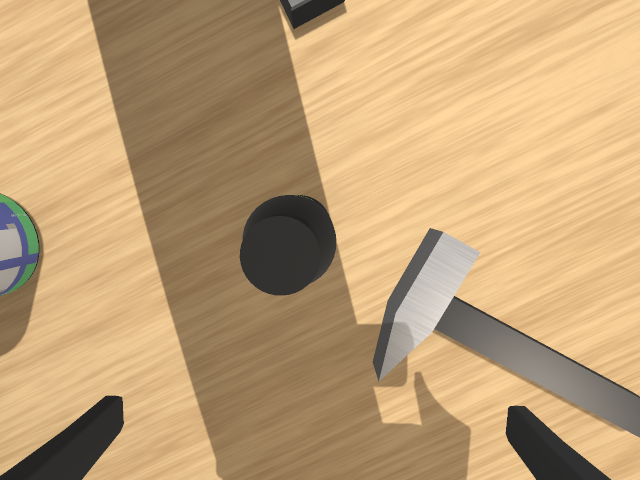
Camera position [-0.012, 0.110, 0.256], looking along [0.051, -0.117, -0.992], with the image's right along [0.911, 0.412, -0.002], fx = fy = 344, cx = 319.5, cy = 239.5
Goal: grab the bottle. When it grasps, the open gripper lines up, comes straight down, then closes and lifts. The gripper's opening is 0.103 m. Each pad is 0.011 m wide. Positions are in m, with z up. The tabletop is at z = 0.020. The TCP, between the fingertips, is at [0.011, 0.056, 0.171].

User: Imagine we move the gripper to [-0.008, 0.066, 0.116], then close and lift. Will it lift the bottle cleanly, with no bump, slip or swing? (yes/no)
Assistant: no

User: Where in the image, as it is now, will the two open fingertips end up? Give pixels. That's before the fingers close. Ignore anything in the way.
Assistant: [164, 292] and [408, 298]
